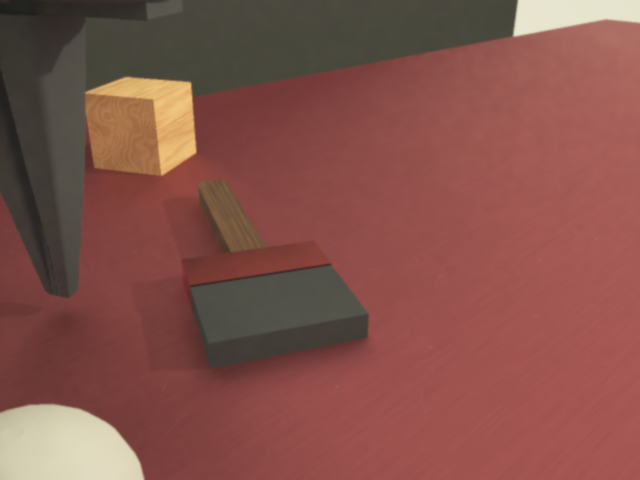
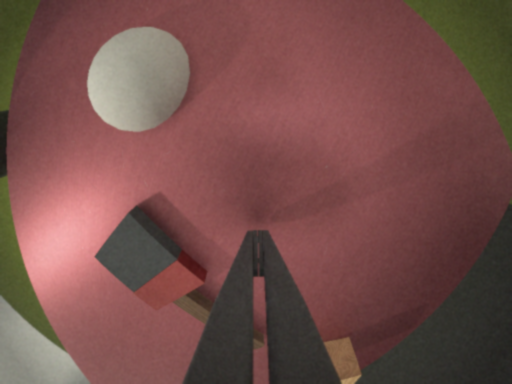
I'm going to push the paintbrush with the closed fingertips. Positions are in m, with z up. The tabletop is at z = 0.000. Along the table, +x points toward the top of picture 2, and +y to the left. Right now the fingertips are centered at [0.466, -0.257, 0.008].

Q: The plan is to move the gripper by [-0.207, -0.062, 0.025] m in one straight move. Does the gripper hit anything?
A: Yes

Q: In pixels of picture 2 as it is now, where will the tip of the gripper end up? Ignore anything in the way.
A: [308, 380]
